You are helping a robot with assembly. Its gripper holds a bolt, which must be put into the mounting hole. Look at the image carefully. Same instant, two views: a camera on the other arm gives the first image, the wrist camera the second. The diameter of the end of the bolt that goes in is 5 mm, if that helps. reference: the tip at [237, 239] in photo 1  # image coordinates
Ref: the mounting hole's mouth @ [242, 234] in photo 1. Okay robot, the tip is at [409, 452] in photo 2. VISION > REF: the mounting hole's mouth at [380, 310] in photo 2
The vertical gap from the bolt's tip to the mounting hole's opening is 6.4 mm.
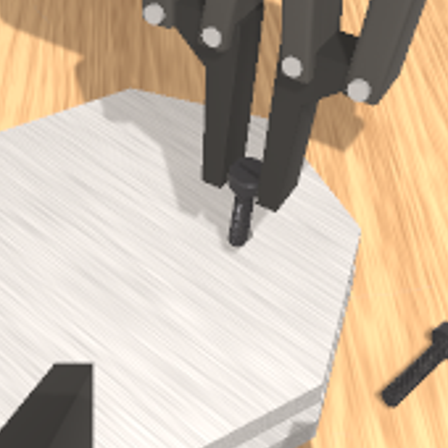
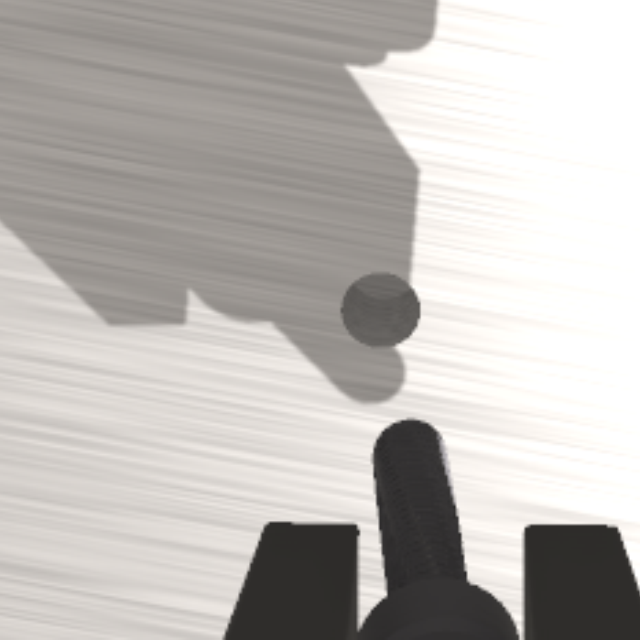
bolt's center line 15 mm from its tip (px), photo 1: [244, 201]
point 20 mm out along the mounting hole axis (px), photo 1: [244, 182]
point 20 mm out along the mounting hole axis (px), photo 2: [370, 462]
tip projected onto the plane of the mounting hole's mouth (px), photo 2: [410, 404]
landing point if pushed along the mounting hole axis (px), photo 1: [236, 255]
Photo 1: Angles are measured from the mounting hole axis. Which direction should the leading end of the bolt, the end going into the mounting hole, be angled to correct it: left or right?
right
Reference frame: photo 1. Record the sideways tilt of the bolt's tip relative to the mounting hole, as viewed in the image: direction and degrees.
Left, 5°
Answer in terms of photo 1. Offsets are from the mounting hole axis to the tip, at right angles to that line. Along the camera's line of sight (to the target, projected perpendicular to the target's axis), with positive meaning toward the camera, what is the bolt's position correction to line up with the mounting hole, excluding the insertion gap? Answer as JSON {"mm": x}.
{"mm": -7}
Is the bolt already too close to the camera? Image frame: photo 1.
Yes
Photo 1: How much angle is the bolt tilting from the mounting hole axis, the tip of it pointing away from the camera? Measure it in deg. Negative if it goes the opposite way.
2
